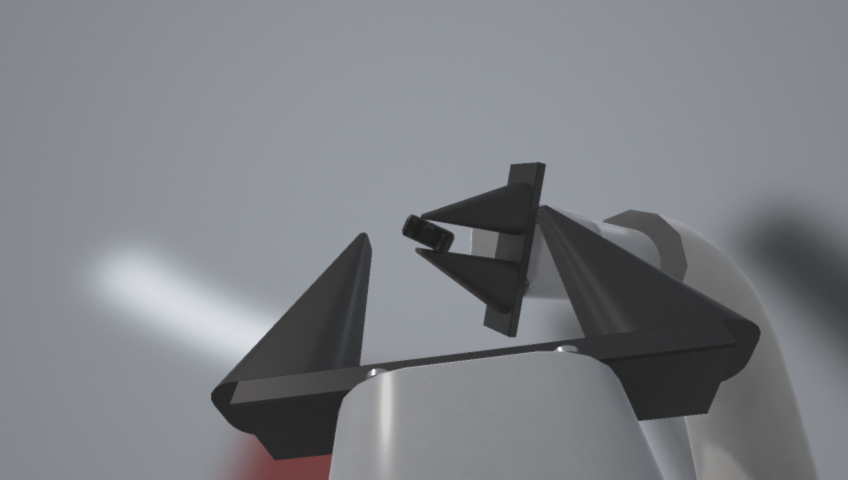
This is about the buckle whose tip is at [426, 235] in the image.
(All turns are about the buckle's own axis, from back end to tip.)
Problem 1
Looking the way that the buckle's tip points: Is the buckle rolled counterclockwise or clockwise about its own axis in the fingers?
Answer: counterclockwise

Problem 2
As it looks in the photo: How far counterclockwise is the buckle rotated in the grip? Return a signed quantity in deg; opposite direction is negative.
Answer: -15

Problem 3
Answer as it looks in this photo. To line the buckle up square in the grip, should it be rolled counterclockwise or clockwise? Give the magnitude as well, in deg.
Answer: 15° counterclockwise

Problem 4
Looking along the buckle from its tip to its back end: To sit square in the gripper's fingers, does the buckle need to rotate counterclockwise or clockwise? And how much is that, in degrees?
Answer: 15° counterclockwise
